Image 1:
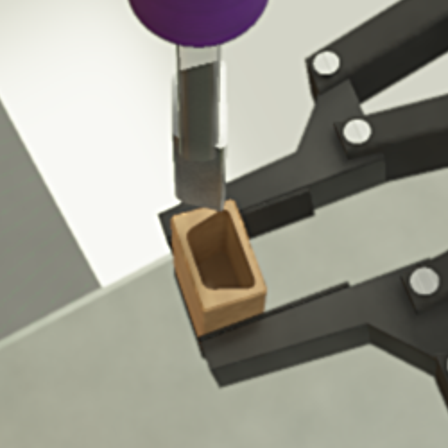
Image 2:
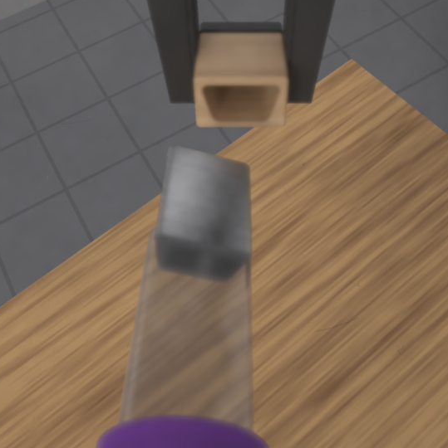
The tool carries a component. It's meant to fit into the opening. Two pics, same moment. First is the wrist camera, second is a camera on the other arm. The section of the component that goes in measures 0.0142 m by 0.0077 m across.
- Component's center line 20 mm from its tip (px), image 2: [198, 257]
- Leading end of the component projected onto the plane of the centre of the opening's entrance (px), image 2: [209, 110]
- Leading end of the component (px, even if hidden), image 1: [199, 171]
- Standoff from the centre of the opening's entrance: 18.5 mm
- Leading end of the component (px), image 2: [205, 170]
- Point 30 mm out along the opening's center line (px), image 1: [221, 168]
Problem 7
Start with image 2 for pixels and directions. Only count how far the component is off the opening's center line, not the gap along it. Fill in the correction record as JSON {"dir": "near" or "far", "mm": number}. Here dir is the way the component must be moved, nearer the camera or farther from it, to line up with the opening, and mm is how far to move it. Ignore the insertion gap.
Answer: {"dir": "near", "mm": 1.7}
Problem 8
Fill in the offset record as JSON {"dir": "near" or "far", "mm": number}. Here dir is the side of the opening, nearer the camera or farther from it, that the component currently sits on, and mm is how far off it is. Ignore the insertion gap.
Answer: {"dir": "far", "mm": 1.7}
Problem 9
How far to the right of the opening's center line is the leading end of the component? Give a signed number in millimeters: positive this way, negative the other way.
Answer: -6.1
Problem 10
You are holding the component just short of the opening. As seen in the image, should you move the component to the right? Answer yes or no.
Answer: Yes
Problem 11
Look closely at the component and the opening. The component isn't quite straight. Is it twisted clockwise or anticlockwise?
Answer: clockwise
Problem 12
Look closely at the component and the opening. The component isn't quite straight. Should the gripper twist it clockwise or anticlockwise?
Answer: anticlockwise
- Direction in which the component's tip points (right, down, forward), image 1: [0.00, 0.50, 0.86]
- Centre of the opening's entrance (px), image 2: [241, 104]
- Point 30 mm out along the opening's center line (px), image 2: [241, 210]
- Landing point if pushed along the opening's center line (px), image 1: [199, 223]
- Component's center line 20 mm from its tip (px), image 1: [198, 104]
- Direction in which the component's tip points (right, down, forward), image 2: [0.00, -0.69, 0.73]
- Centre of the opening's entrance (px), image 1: [218, 253]
